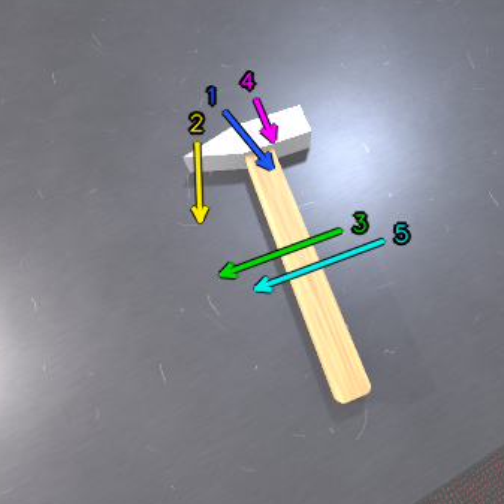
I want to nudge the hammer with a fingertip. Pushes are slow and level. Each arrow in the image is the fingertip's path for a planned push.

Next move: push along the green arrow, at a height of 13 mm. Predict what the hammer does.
It slides, and turns clockwise by about 40° (seen from above).
